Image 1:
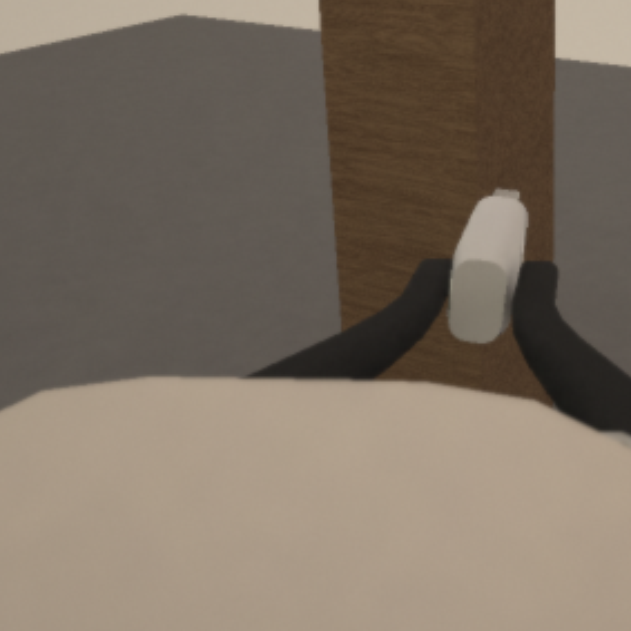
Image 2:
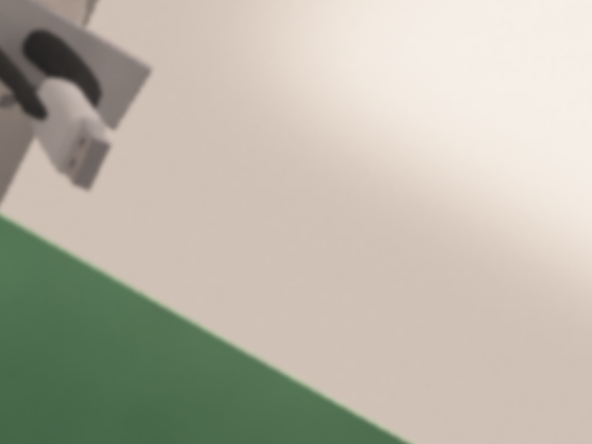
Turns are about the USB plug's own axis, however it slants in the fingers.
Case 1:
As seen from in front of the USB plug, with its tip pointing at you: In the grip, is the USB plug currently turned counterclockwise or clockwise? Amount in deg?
counterclockwise, 6.8°
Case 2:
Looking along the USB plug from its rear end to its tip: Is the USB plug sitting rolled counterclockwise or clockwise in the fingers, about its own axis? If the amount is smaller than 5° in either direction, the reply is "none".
clockwise
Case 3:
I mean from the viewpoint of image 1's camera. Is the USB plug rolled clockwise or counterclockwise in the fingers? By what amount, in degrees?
clockwise, 6.8°
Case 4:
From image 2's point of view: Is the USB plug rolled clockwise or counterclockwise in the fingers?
counterclockwise
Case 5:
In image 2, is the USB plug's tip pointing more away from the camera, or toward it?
toward
